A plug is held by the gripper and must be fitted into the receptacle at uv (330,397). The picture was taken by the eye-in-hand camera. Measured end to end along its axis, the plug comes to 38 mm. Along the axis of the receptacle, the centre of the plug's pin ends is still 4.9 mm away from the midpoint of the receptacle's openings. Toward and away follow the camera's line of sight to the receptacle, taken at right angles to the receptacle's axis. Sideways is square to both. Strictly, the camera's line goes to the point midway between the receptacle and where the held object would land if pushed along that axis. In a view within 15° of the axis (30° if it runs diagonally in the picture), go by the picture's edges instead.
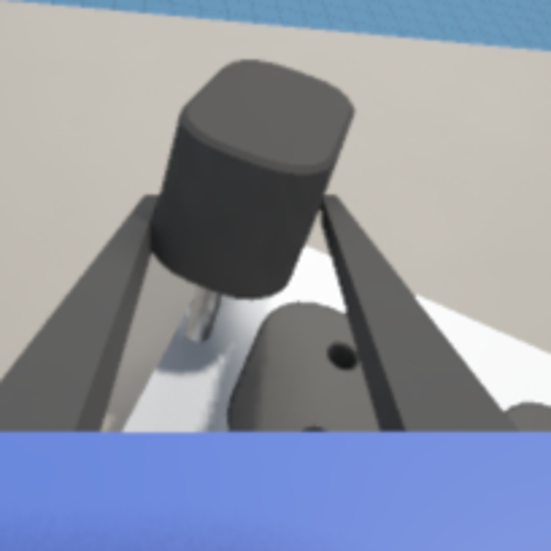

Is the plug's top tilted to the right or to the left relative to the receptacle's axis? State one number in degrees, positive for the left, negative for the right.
+4

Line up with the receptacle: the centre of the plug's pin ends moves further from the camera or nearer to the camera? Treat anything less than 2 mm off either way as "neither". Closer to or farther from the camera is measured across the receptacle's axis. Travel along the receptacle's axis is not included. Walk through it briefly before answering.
Tip at (214, 302), receptacle at (330, 397)
Gap along the axis ≈ 4.9 mm
Pushed straight in, it lands at (207, 320)
Its miss has a component of 12.1 px further from the camera
Scale that way ≈ 4.56 px/mm
Offset = 12.1 / 4.56 = 2.7 mm
Final answer: Nearer

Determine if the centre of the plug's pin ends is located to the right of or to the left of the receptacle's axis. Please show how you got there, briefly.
Tip at (214, 302), receptacle at (330, 397)
Gap along the axis ≈ 4.9 mm
Pushed straight in, it lands at (207, 320)
Its miss has a component of 144.8 px to the left
Scale that way ≈ 5.84 px/mm
Offset = 144.8 / 5.84 = 24.8 mm
Final answer: Left

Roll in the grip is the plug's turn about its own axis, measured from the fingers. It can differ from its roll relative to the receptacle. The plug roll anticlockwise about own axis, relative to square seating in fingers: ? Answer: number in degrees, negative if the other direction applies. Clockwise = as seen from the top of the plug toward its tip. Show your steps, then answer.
Across its tip, its midline runs from (203, 298) to (225, 307)
Square in the fingers, that would run from (202, 300) to (226, 305)
So it's rolled about 16° clockwise
Final answer: -16

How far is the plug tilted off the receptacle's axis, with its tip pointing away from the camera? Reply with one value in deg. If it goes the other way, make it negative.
-11

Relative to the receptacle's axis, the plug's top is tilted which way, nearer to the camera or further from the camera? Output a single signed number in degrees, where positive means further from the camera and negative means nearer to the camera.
+11

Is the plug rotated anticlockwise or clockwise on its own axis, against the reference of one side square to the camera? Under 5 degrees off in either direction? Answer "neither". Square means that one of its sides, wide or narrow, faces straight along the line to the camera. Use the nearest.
Clockwise

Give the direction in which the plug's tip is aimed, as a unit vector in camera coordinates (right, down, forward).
[-0.25, 0.85, 0.47]
